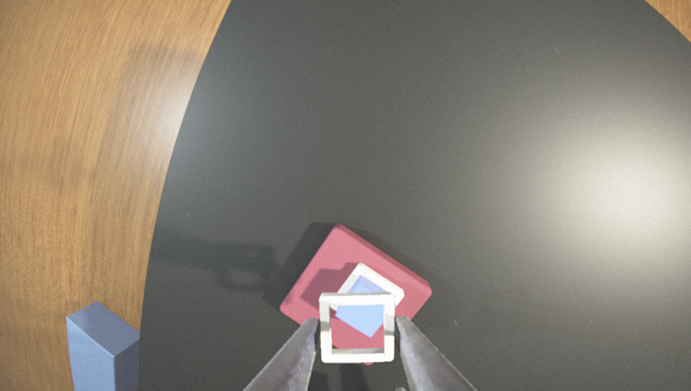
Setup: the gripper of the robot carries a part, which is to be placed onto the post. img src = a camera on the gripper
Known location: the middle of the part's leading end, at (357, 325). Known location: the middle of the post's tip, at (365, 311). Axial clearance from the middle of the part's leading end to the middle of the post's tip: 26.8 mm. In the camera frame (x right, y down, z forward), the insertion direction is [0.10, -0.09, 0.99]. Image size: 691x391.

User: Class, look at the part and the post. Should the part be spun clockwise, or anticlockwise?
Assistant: clockwise
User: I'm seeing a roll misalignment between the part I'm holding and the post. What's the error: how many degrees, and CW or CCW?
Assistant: 35° CCW
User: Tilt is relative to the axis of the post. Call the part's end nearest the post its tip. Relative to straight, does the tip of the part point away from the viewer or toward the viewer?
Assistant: away
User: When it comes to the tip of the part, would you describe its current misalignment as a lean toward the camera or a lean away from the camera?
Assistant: Away
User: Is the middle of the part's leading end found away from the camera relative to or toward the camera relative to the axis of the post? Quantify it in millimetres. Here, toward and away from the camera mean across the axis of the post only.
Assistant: Toward, 5.9 mm
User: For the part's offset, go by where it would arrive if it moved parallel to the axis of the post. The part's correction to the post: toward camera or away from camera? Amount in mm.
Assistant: Away from camera, 5.9 mm.
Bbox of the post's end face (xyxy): [335, 283, 396, 337]
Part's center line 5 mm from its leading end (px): (357, 329)
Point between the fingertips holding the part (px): (357, 325)
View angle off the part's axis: 21 degrees
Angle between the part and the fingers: 1 degree
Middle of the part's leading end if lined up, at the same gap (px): (362, 337)
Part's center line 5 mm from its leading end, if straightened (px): (356, 330)
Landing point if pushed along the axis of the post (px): (360, 300)
